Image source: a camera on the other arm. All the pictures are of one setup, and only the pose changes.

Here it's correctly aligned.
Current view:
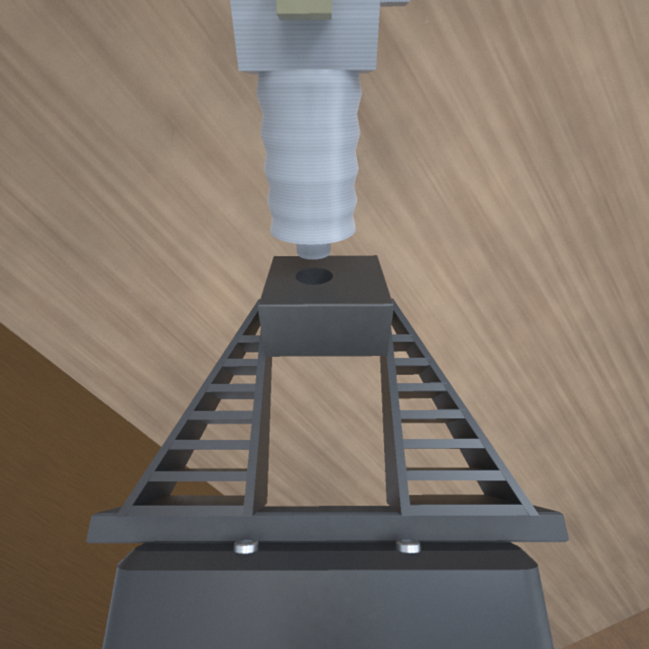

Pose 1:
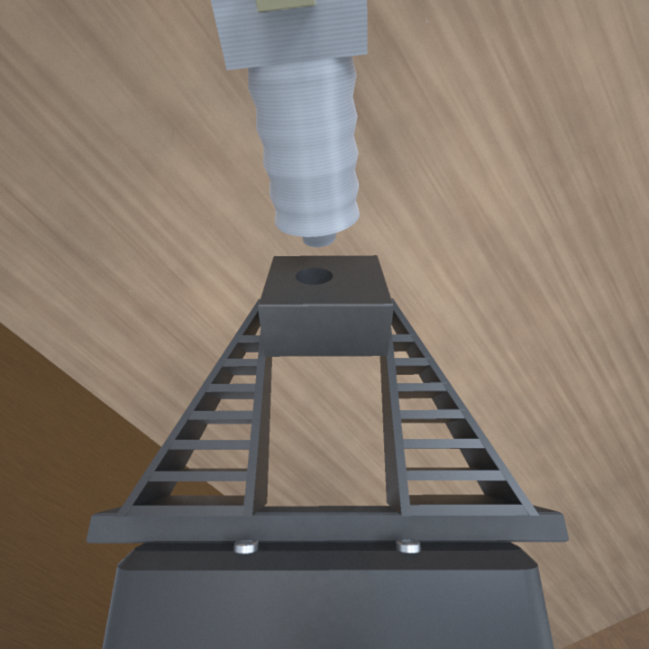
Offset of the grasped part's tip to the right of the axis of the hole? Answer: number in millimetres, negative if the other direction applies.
+1.7
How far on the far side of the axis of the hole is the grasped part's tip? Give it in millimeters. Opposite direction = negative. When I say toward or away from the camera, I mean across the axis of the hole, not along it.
+3.1
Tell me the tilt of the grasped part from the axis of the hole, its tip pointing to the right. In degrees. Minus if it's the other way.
+5
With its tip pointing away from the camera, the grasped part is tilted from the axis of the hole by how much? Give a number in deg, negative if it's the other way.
+7
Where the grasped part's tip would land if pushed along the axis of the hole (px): (320, 270)
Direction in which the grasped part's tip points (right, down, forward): [0.09, 0.74, 0.67]

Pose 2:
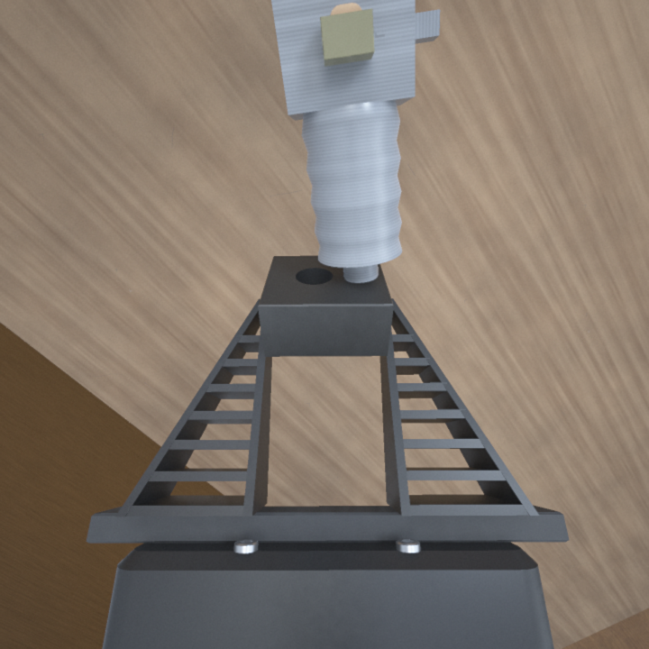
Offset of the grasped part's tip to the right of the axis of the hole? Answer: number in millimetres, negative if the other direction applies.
+12.8
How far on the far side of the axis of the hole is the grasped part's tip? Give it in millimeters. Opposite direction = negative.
-2.0
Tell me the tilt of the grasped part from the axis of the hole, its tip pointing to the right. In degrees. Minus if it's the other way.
+7
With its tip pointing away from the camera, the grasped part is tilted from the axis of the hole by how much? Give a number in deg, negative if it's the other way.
-7
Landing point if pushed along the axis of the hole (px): (361, 279)
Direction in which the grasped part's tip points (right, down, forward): [0.12, 0.88, 0.46]

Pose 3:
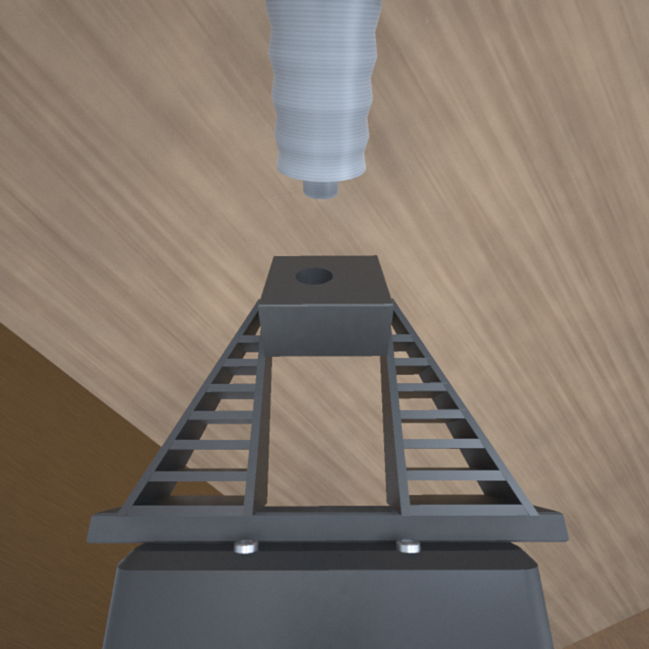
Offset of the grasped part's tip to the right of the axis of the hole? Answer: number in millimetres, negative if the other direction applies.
+2.2
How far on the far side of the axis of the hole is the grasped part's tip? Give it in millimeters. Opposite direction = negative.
+5.5
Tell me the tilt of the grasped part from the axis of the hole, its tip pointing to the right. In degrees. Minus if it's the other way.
-2
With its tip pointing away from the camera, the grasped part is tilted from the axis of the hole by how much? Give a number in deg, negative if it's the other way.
+8
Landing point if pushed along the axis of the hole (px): (321, 267)
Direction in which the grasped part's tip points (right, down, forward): [-0.02, 0.74, 0.67]

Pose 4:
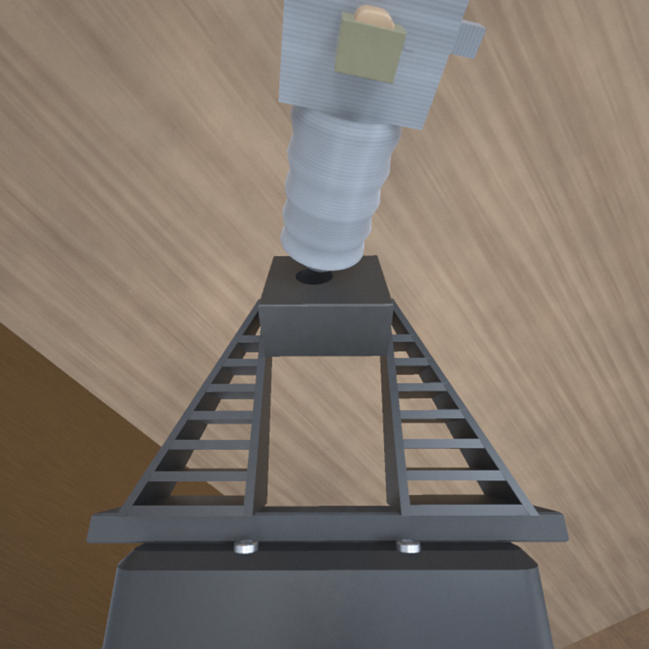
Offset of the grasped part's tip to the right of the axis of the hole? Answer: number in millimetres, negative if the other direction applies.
+1.4
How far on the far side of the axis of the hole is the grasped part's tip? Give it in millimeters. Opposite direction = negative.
+0.6
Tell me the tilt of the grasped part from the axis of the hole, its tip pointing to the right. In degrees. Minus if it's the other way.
-9
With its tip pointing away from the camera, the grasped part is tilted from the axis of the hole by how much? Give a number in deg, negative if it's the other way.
+16
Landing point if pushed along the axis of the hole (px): (319, 274)
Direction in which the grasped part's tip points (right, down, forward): [-0.17, 0.63, 0.76]

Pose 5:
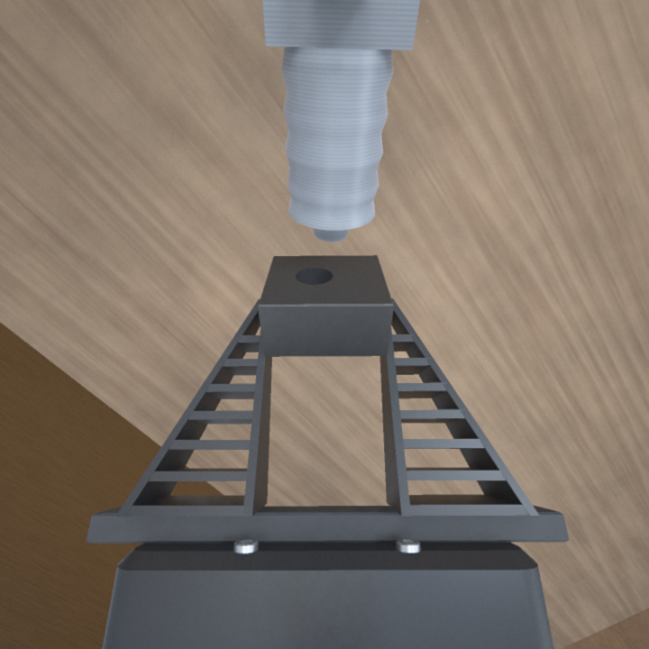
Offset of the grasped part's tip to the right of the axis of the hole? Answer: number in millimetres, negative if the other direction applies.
+4.6
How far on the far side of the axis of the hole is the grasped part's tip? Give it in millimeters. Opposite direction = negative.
+2.3
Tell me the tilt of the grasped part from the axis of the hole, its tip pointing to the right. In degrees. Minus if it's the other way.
-2
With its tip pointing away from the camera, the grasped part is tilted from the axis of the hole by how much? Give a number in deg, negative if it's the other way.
+8
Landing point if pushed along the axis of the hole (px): (330, 272)
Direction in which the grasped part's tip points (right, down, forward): [-0.02, 0.74, 0.67]

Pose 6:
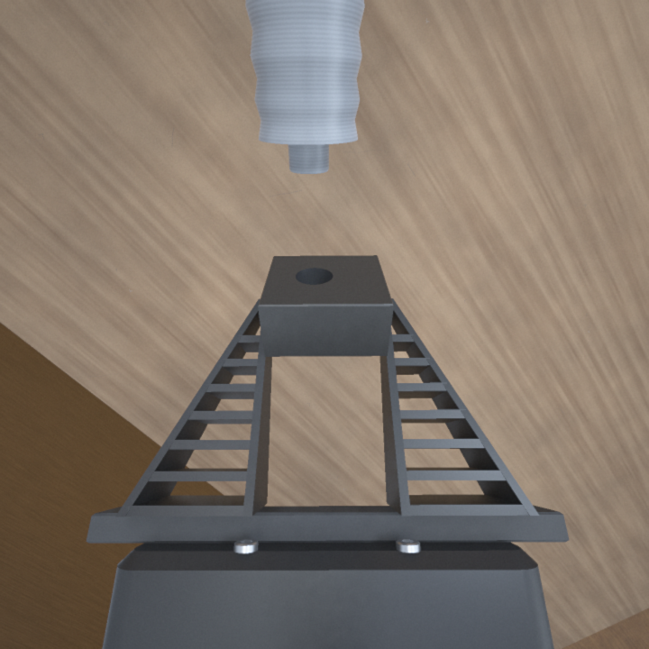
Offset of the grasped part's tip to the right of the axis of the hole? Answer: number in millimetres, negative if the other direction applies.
-0.5
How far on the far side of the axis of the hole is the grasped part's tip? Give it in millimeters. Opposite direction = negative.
-0.2
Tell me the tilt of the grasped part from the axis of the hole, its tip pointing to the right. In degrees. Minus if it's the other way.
0
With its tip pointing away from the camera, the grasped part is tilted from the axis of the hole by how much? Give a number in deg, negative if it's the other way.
0
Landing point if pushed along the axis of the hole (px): (312, 276)
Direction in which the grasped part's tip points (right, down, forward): [0.00, 0.83, 0.56]
